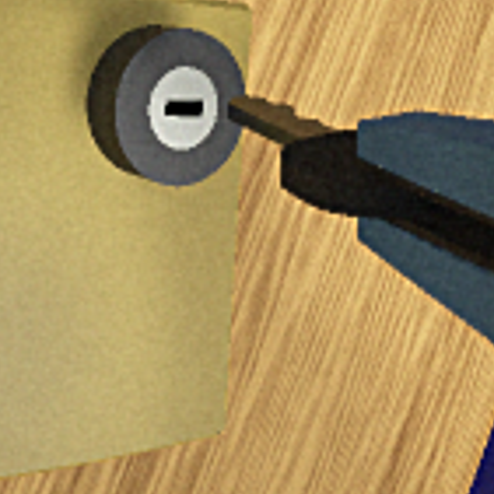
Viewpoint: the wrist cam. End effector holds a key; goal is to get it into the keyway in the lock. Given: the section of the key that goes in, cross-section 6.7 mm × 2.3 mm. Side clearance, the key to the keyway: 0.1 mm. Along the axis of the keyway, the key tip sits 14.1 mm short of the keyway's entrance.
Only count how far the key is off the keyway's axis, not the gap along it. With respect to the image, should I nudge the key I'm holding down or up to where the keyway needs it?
down
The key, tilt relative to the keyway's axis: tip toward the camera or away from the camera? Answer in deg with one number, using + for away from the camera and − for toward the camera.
11
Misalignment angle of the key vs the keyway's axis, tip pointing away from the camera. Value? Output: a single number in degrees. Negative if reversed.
11
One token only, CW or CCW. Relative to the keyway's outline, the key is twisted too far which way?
CCW
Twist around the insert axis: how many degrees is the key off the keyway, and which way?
10°, counterclockwise
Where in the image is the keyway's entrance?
(184, 108)
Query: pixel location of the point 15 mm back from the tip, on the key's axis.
(292, 127)
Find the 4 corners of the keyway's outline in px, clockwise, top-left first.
(165, 99), (203, 100), (201, 116), (164, 116)
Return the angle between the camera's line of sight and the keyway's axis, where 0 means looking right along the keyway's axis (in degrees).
36
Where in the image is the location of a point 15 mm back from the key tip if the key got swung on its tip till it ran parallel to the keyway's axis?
(313, 116)
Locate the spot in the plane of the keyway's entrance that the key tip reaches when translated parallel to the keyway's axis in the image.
(183, 92)
